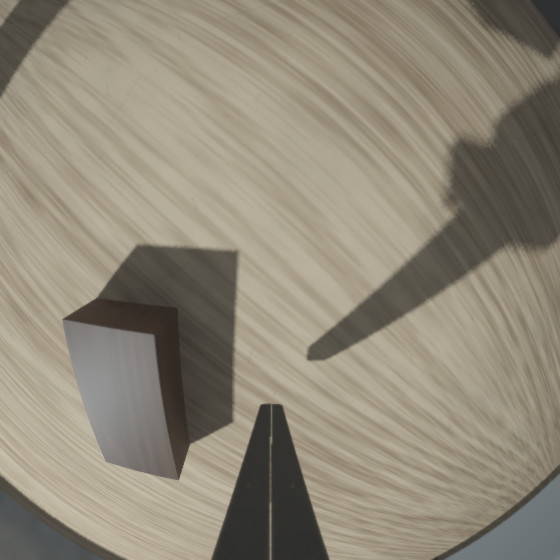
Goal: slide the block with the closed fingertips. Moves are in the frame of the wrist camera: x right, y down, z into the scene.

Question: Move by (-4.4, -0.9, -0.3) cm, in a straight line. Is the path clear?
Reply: No

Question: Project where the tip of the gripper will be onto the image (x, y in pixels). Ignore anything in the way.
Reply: (157, 383)

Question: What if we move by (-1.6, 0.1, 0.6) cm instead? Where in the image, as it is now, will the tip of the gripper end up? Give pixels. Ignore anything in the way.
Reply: (233, 403)

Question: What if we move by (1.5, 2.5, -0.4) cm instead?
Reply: (309, 464)

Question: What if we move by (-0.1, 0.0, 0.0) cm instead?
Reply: (268, 408)

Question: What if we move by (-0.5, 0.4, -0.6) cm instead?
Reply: (256, 422)

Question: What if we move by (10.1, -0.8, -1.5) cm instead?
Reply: (512, 376)

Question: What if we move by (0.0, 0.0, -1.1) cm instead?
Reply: (270, 421)

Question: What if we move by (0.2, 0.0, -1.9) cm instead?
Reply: (277, 433)
